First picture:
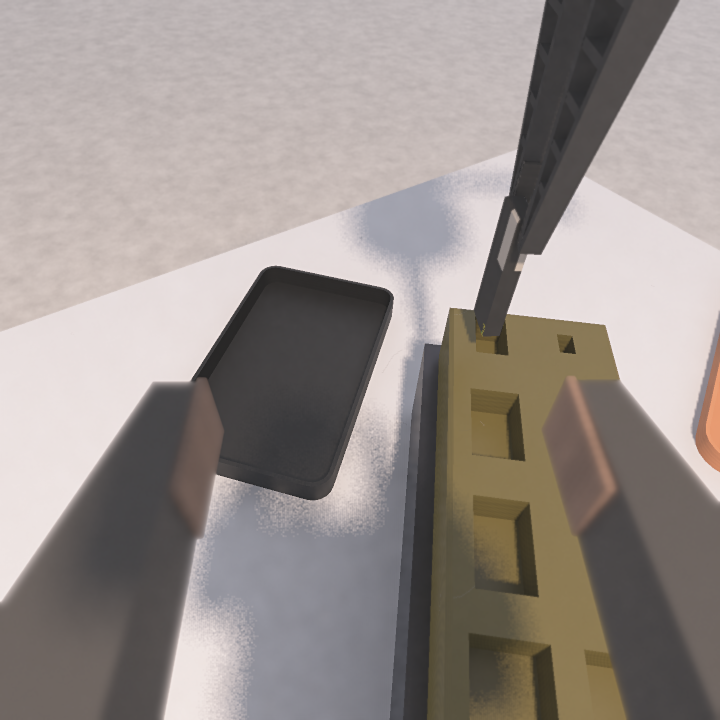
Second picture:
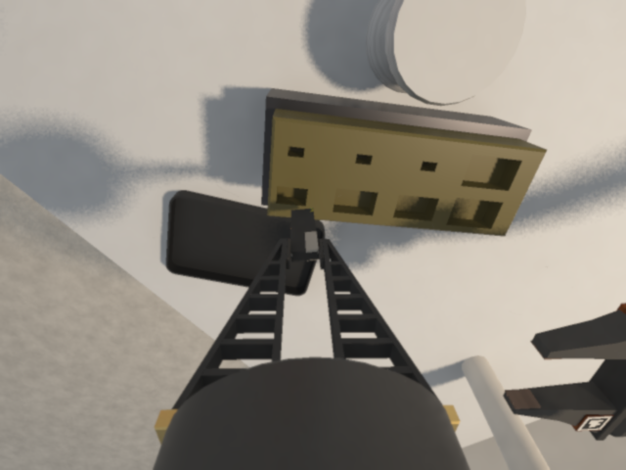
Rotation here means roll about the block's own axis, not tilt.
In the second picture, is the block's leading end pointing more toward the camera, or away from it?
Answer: away
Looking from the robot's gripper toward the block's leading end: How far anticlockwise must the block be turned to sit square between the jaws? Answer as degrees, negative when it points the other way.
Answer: -6.7
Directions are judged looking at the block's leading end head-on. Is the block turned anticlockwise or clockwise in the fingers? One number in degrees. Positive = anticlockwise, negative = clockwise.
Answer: -6.7
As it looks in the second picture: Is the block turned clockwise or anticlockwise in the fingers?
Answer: anticlockwise
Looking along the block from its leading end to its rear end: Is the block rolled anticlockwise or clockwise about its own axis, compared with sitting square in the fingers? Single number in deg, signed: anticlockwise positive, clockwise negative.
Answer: -6.7
